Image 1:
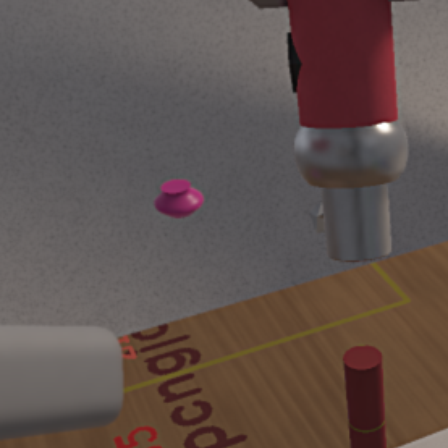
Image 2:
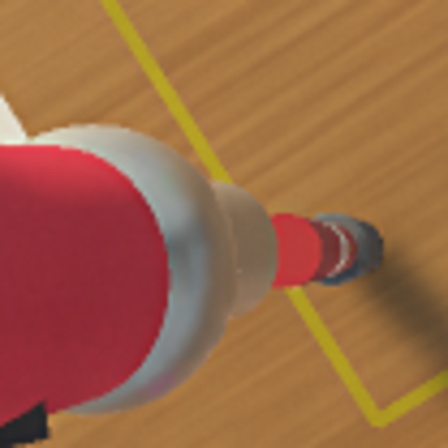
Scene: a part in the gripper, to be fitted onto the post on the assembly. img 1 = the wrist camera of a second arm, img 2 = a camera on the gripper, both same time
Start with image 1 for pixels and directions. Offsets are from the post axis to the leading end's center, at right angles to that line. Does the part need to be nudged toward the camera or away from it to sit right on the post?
Toward it
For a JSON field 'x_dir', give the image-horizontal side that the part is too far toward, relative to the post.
right
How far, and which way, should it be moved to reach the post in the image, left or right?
0.6 mm left
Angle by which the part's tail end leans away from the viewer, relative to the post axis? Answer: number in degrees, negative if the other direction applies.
17
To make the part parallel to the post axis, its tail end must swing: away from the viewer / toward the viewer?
toward
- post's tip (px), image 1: (362, 357)
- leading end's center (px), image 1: (359, 253)
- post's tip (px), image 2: (283, 251)
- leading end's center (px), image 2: (214, 251)
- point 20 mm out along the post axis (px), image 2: (256, 252)
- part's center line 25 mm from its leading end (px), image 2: (38, 277)
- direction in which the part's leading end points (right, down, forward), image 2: [0.36, -0.02, 0.93]
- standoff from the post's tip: 21.5 mm
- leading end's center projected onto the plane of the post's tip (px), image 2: (251, 250)
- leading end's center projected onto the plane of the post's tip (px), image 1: (365, 346)
